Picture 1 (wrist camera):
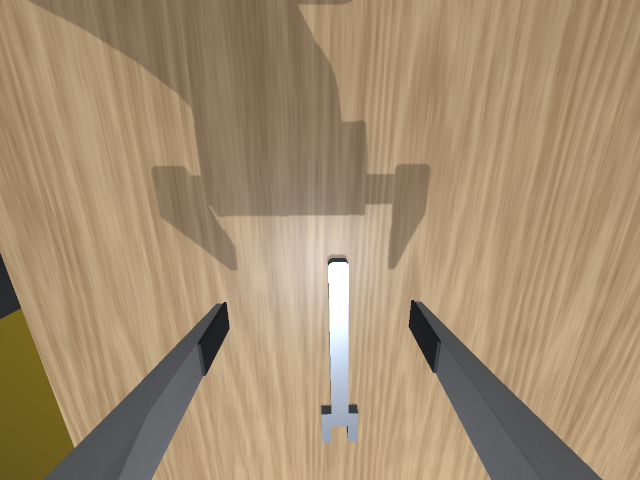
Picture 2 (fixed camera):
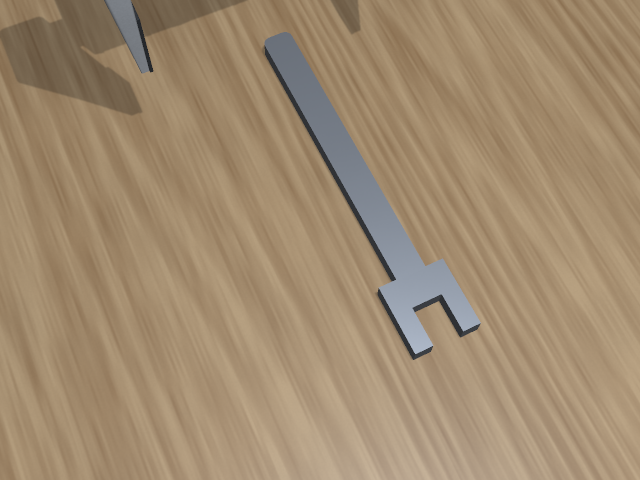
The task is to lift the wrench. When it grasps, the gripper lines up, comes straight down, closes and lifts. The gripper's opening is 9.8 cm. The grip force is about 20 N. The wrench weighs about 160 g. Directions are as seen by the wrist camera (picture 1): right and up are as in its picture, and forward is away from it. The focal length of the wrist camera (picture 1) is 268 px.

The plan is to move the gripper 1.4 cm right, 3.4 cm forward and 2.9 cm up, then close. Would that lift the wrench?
Yes.
